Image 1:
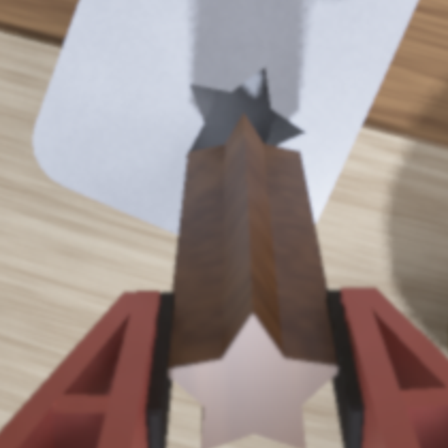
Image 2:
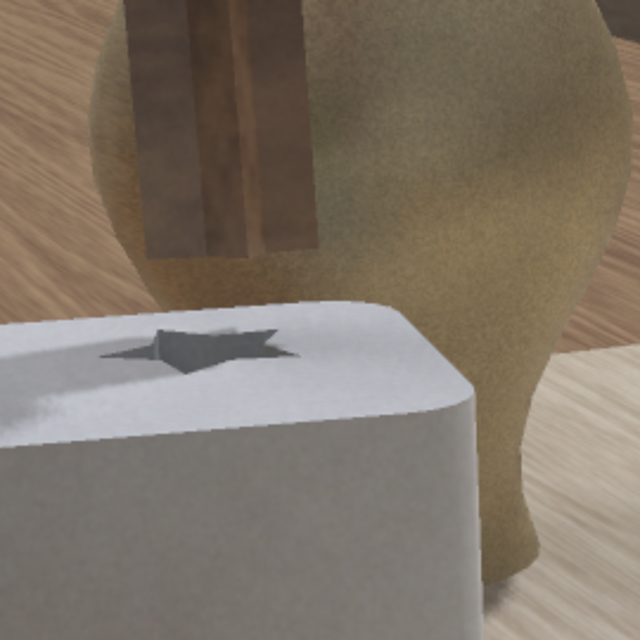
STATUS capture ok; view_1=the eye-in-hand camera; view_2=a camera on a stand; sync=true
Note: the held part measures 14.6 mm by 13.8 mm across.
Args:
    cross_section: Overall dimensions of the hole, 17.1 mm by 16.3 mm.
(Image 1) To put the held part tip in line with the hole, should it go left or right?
Left
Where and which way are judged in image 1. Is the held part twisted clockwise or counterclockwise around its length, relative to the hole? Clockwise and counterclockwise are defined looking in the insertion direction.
Counterclockwise
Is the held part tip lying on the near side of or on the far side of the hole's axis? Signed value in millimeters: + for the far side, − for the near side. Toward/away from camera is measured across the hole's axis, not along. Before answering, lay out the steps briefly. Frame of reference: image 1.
Image 1: tip at (244,168), hole at (240,126)
Image 2: tip at (227,252), hole at (204,348)
Let g be the gap along the axis, d the offset away from image 1's camera, and s the offset to the right in image 1
s ≈ 2.1 mm
In image 1 it looks 5.1 mm out along the axis: 0.29 g + 0.96 d - 0.03 s = 5.1
In image 2 it looks 7.8 mm out along the axis: 0.97 g + 0.05 d + 0.22 s = 7.8
Solving: g = 7.4 mm, d = 3.1 mm
=> 3.1
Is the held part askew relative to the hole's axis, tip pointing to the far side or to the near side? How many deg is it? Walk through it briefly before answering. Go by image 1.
Tip at (244,168)
50 mm back along its center line: (253,391)
If it were straight, that would be at (191,364)
The difference has a component of 10.8 px to the far side
At about 10.34 px/mm, that's 10.8 / 10.34 = 1.0 mm
Its tail end leans asin(1.0 / 50) = 1° that way, so its tip points to the near side
=> Near side, 1 degree
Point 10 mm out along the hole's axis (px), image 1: (233,148)
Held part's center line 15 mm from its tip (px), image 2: (212,64)
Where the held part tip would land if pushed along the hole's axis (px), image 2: (233,339)
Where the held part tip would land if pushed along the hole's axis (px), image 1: (248,151)
